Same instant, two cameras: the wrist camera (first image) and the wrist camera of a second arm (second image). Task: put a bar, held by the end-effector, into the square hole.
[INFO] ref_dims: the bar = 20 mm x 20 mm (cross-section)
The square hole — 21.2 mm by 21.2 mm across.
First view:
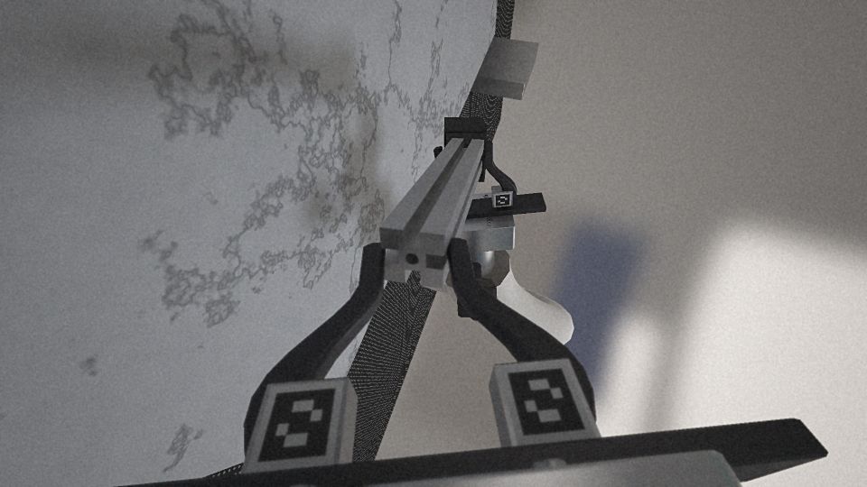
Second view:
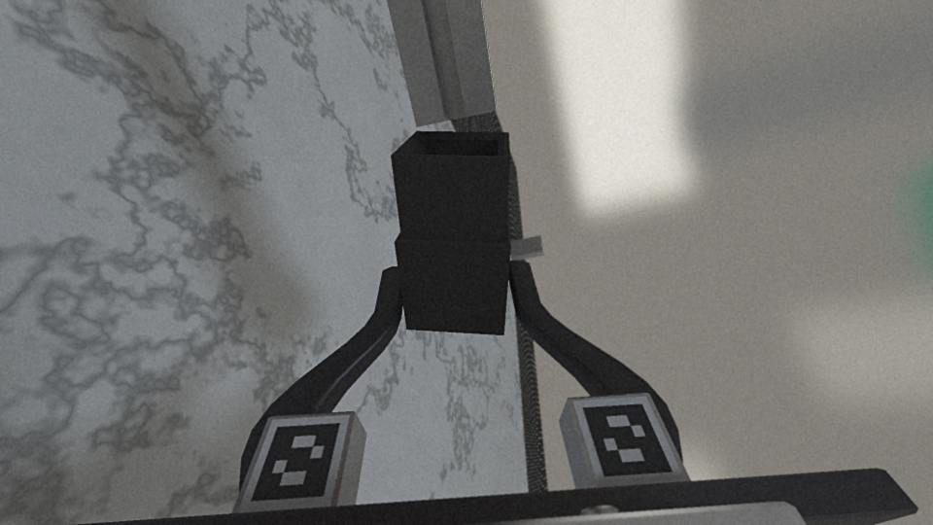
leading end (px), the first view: (467, 154)
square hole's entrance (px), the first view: (466, 163)
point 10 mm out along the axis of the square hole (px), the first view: (466, 170)
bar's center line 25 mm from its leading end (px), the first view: (461, 166)
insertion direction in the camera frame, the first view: [0.03, -0.62, 0.78]
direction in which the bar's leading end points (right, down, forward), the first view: [0.22, -0.51, 0.83]
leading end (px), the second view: (460, 117)
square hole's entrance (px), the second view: (456, 142)
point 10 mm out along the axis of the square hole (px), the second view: (455, 99)
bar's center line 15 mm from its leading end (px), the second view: (448, 54)
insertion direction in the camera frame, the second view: [0.00, 0.84, 0.54]
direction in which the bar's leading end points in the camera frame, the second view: [0.19, 0.90, 0.41]
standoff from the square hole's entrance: 5 mm
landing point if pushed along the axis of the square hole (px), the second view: (460, 135)
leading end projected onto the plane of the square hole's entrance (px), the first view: (466, 152)

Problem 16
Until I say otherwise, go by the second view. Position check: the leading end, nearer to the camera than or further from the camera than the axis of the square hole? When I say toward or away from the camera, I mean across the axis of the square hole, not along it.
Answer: further

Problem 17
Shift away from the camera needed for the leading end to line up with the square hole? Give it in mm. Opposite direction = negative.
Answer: -8

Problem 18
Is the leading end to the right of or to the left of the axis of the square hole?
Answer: right

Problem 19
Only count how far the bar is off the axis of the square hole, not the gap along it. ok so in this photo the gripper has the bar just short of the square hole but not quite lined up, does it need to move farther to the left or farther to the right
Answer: farther to the left

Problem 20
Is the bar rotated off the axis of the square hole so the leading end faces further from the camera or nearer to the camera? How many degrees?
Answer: 9° nearer

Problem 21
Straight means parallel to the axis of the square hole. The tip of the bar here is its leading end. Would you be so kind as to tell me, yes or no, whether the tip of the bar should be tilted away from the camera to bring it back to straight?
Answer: Yes

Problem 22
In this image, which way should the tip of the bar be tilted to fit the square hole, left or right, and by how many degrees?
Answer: Left, 10 degrees

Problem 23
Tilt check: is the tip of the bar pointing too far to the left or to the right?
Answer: right
